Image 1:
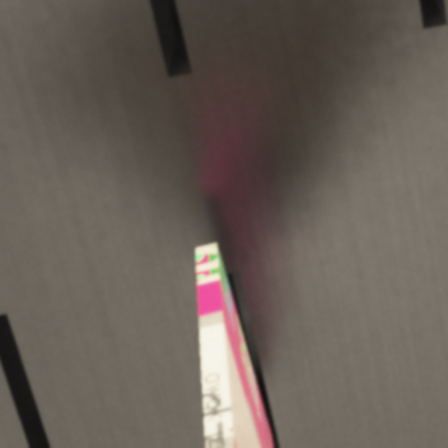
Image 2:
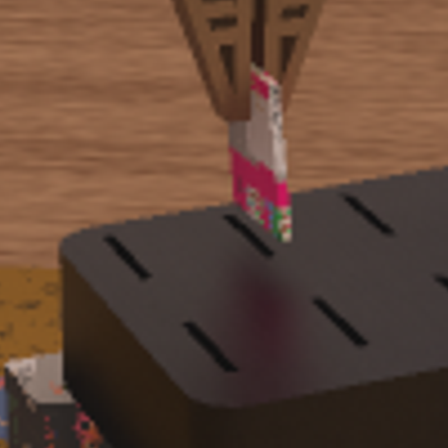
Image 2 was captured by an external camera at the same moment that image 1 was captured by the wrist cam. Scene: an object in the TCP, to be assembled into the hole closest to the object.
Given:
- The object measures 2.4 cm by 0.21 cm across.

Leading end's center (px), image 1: (234, 344)
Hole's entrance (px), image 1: (250, 368)
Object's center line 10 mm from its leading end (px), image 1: (241, 407)
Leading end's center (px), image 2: (262, 221)
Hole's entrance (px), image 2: (249, 235)
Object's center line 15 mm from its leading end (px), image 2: (256, 148)
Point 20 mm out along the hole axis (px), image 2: (247, 138)
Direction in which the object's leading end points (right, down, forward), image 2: [0.06, 0.98, 0.21]
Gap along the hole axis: 5 mm
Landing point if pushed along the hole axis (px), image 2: (263, 247)
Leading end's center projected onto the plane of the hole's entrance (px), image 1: (235, 314)

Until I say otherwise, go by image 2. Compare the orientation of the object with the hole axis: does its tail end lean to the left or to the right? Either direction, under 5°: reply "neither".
neither

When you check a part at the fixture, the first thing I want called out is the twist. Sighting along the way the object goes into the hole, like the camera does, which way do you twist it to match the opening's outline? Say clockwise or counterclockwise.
clockwise

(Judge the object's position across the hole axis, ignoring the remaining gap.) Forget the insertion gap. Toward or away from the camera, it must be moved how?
Away from the camera

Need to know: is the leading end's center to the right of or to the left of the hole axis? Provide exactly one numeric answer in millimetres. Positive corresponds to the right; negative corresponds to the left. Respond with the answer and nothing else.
3

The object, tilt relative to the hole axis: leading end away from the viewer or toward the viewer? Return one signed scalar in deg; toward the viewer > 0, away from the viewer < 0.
-1
